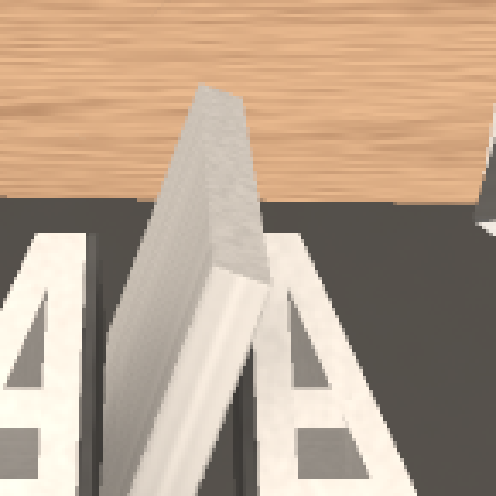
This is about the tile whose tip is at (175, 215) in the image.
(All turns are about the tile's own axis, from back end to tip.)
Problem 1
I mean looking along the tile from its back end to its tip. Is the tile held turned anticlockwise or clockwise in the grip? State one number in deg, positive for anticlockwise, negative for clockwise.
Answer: -20.0

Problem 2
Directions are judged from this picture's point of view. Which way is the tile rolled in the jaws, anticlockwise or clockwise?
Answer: Clockwise

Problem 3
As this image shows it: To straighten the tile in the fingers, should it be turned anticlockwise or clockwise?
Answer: Anticlockwise

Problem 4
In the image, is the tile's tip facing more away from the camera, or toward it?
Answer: Away

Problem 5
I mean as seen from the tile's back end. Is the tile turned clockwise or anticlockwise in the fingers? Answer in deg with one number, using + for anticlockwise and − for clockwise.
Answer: -20.0
